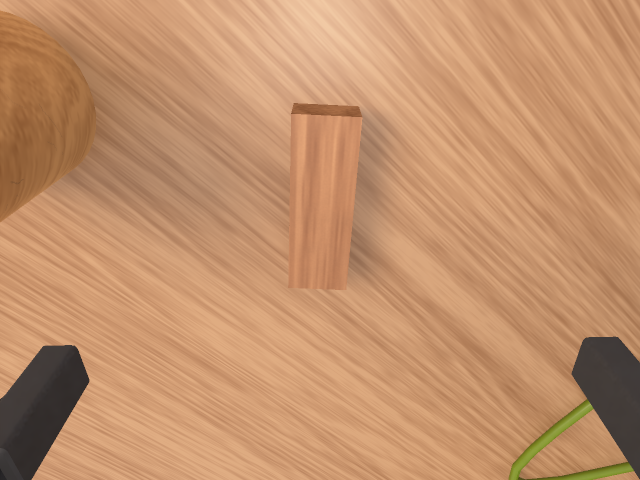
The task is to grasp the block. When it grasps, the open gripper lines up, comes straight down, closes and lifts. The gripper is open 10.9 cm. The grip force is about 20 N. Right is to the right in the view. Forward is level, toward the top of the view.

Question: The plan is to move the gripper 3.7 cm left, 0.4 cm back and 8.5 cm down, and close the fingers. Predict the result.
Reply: It's held firmly, and lifts cleanly.

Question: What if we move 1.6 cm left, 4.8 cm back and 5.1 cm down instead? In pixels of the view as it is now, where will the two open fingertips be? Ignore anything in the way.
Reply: (138, 358) and (430, 353)

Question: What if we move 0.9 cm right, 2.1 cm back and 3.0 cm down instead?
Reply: (177, 341) and (537, 335)
